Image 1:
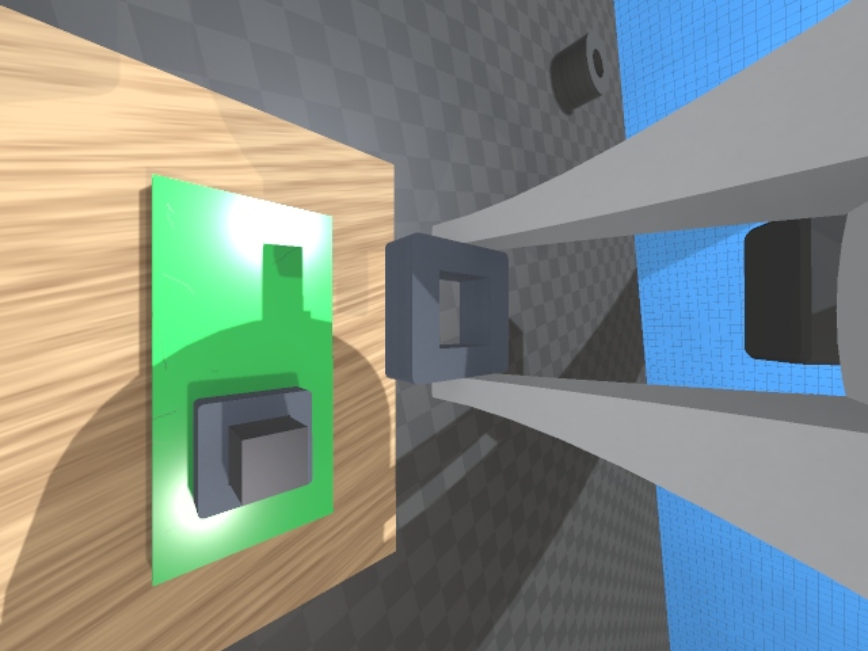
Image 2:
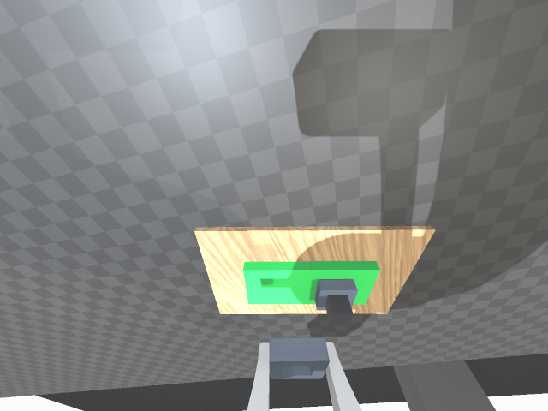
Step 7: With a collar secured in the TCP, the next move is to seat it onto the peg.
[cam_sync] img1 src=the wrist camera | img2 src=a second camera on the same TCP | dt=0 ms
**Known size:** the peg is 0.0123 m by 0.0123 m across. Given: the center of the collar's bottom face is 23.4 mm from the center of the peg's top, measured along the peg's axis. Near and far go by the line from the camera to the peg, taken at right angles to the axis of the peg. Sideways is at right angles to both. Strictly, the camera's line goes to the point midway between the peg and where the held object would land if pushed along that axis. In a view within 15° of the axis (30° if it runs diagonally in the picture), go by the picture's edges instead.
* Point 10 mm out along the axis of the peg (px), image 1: [294, 481]
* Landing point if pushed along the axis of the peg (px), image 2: [292, 298]
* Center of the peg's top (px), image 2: [341, 319]
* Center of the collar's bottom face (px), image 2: [295, 348]
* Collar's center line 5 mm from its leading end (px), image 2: [297, 361]
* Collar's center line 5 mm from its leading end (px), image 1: [454, 311]
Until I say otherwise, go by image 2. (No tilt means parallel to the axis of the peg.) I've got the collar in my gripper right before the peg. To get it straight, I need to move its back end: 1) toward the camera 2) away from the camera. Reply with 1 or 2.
1
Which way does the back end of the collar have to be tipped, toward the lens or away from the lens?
Toward the lens
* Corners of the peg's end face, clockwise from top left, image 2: [332, 314], [353, 314], [349, 324], [329, 324]
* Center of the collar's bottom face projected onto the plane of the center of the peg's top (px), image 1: [372, 316]
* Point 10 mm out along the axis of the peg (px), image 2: [345, 337]
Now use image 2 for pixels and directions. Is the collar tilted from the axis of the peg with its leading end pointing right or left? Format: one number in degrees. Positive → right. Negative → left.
-0.2
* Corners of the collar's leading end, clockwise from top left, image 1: [384, 241], [477, 259], [477, 367], [384, 378]
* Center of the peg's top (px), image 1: [277, 463]
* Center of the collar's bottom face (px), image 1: [436, 312]
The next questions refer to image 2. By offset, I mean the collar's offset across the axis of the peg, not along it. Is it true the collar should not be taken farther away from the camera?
No
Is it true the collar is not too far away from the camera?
Yes
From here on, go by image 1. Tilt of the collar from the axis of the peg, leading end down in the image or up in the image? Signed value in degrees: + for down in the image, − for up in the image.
-1.3
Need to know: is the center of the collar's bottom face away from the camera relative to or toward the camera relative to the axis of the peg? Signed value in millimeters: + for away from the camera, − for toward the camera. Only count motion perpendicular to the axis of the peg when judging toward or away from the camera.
10
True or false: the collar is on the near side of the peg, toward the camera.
False
